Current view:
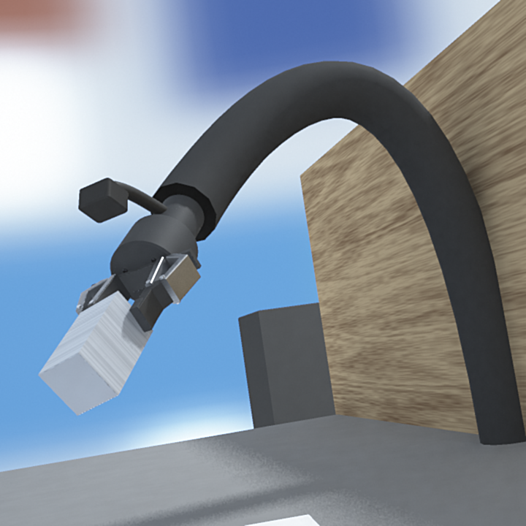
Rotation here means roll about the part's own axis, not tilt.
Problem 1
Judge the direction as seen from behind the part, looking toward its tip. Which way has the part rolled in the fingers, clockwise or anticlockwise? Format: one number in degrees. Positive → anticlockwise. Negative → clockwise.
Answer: -9

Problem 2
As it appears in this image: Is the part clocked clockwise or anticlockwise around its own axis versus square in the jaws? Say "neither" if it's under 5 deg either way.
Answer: Anticlockwise

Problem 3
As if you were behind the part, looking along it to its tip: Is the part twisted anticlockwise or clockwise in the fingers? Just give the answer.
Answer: Clockwise

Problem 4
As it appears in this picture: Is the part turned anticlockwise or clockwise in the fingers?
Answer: Anticlockwise
